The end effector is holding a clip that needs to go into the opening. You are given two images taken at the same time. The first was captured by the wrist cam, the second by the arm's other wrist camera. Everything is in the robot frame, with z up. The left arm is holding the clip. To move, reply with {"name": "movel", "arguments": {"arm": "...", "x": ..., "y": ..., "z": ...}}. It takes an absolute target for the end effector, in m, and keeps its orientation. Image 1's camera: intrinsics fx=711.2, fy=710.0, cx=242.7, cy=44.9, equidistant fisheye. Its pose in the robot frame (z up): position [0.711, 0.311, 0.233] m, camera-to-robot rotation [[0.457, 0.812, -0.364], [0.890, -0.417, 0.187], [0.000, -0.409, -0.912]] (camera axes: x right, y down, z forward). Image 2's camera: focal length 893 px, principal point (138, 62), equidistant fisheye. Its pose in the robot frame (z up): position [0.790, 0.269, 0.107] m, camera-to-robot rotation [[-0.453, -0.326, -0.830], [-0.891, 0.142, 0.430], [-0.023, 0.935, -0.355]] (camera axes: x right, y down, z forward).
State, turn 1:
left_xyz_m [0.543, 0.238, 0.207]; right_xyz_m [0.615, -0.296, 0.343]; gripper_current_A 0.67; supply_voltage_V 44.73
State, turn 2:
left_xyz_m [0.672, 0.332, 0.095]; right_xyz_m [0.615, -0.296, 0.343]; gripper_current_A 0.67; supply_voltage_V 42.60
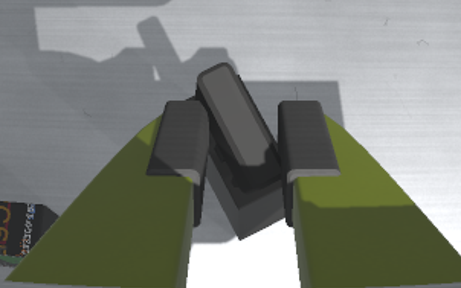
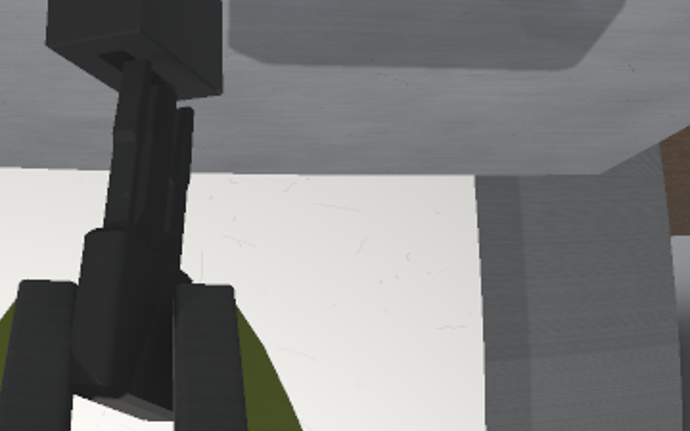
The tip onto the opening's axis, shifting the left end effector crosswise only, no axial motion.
{"name": "movel", "arguments": {"arm": "left", "x": 0.670, "y": 0.337, "z": 0.095}}

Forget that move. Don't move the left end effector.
{"name": "movel", "arguments": {"arm": "left", "x": 0.672, "y": 0.332, "z": 0.095}}
